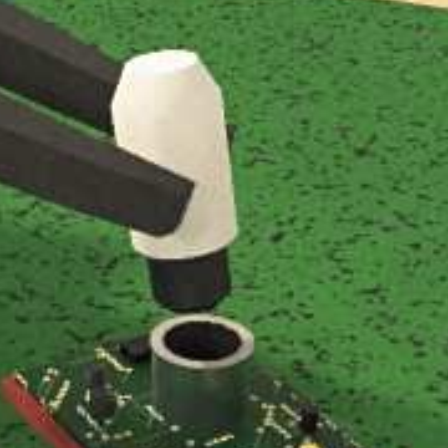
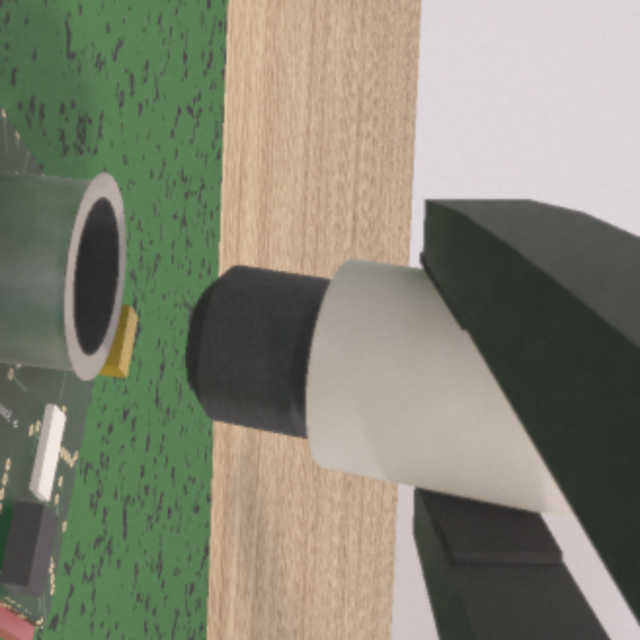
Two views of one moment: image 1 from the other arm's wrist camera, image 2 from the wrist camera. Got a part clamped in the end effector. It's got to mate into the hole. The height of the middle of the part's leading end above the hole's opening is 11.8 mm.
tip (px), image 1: [193, 301]
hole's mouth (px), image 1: [202, 340]
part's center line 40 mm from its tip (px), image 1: [167, 105]
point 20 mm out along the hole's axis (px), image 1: [206, 252]
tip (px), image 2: [206, 338]
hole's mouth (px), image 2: [96, 275]
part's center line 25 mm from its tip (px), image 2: [452, 382]
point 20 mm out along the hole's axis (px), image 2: [289, 294]
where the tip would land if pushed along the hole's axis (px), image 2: [95, 326]
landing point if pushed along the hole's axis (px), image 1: [191, 352]

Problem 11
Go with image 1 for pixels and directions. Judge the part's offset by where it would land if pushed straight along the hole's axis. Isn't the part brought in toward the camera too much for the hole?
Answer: Yes

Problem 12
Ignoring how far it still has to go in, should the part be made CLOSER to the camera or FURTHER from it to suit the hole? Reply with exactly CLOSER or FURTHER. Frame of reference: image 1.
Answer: FURTHER

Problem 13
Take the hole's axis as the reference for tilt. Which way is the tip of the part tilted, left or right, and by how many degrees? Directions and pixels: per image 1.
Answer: Right, 9 degrees

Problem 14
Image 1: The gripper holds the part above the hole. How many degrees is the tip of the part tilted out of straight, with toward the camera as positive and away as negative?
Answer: +2°

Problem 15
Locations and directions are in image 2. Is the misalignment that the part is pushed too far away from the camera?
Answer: Yes

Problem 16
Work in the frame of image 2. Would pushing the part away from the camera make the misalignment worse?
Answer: Yes
